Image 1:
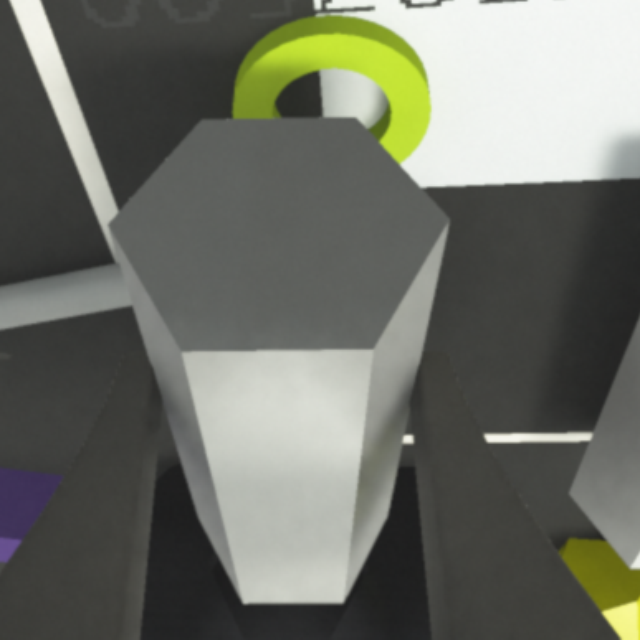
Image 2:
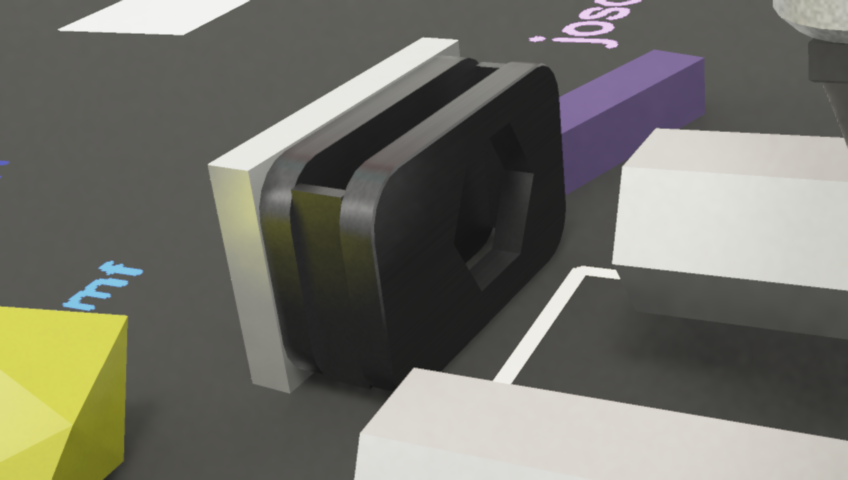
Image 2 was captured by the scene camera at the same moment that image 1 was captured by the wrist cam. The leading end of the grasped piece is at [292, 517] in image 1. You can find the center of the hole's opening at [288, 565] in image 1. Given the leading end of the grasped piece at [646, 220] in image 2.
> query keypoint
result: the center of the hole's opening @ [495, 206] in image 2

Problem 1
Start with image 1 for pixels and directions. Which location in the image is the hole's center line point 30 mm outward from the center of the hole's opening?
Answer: [288, 514]
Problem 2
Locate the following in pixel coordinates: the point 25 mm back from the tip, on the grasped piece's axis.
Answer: [290, 467]
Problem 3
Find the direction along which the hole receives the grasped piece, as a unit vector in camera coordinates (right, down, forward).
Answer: [0.00, 0.64, 0.77]
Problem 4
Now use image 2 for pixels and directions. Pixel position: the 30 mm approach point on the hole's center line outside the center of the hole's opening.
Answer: [623, 225]
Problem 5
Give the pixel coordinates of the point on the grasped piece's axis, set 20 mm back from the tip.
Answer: [744, 229]
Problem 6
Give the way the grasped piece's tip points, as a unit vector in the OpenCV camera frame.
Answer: [-0.86, -0.10, 0.50]
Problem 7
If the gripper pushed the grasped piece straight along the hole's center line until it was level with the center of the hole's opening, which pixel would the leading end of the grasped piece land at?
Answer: [492, 197]
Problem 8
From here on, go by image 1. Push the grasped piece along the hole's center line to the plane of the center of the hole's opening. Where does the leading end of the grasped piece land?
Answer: [291, 576]
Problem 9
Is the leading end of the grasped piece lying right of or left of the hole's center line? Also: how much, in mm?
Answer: 0.8 mm right
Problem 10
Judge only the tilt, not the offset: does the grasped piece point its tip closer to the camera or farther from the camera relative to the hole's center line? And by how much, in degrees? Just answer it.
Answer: 3° farther
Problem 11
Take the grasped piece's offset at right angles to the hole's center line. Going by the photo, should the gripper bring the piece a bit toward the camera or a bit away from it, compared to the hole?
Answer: A bit away from the camera, 2.6 mm.
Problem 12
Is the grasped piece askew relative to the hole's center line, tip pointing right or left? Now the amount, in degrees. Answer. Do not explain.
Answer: 1° right
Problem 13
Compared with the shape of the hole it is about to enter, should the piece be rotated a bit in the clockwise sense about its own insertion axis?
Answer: Yes
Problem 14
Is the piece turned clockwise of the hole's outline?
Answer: No.
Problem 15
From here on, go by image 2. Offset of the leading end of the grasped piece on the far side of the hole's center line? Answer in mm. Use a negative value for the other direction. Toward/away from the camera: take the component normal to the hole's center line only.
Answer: -2.0
